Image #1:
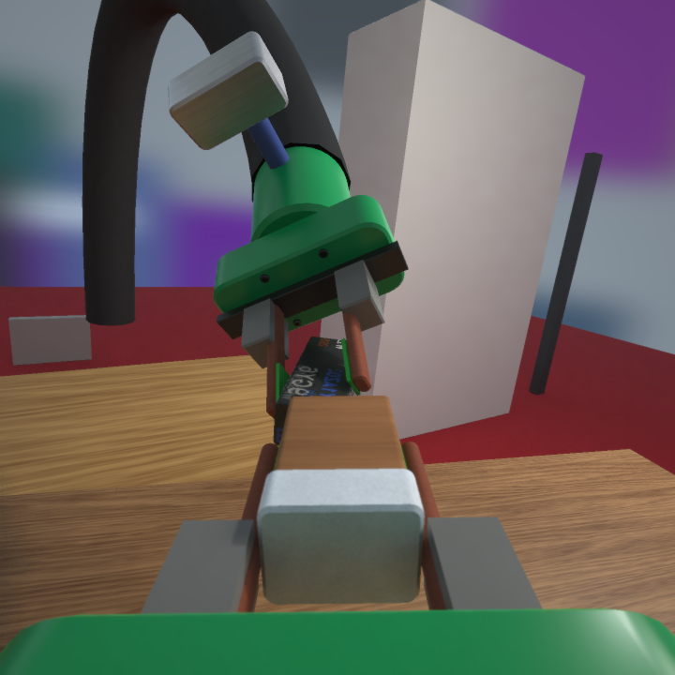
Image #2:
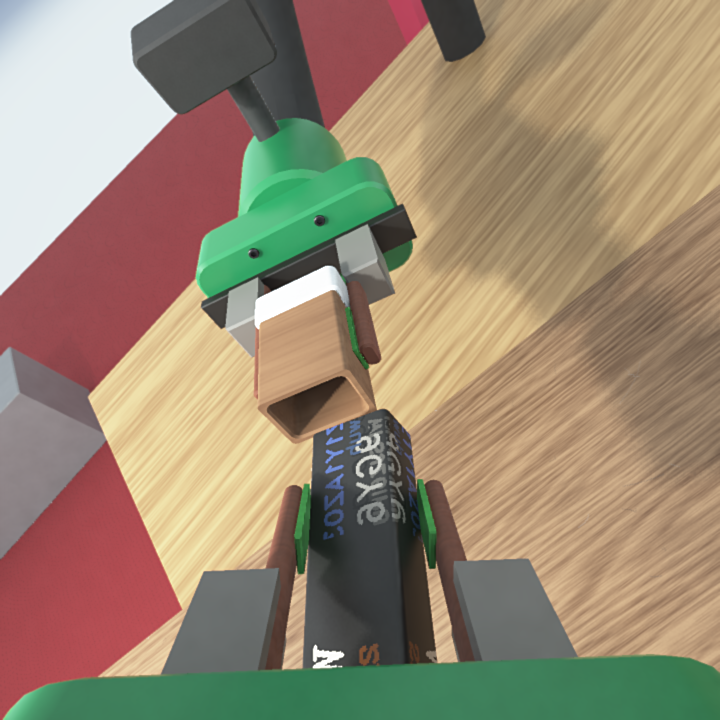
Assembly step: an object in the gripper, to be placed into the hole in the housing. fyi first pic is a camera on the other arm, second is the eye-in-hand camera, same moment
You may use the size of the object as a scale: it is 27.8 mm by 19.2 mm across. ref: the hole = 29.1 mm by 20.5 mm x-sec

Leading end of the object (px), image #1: (309, 429)
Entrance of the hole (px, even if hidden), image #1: (339, 429)
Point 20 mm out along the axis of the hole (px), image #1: (339, 403)
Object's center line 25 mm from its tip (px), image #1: (319, 399)
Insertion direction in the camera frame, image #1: [0.01, 0.33, -0.94]
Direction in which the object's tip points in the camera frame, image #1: [-0.11, 0.34, -0.94]
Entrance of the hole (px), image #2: (318, 409)
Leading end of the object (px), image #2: (362, 435)
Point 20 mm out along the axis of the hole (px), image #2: (323, 457)
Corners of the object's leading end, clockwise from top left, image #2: (312, 434), (385, 407), (410, 436), (341, 459)
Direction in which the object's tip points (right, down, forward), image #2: [-0.03, -0.73, 0.68]
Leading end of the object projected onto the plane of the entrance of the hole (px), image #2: (357, 407)
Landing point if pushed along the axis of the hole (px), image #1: (307, 446)
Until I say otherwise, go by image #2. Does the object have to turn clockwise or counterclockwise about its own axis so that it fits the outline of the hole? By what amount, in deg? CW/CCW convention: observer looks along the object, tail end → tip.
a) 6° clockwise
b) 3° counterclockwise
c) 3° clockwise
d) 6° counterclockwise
a
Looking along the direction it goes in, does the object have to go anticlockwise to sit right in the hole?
No
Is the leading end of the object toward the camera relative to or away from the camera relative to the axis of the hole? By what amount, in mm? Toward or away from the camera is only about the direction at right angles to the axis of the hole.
2.1 mm away
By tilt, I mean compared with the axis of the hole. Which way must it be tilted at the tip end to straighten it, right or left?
left
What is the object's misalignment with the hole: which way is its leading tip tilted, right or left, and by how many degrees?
Right, 6 degrees
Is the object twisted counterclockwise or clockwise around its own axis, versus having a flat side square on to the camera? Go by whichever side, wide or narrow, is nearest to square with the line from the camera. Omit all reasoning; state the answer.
Counterclockwise
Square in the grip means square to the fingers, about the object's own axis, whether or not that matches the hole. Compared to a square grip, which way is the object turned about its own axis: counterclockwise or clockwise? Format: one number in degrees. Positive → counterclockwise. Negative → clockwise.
29
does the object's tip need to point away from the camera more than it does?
yes
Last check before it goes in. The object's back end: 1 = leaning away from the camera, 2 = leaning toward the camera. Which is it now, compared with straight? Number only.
1
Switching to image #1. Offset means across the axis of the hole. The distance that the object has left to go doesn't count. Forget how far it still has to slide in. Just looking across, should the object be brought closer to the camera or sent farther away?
closer
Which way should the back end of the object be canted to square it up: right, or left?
It should be canted left.
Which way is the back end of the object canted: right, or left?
It's canted right.
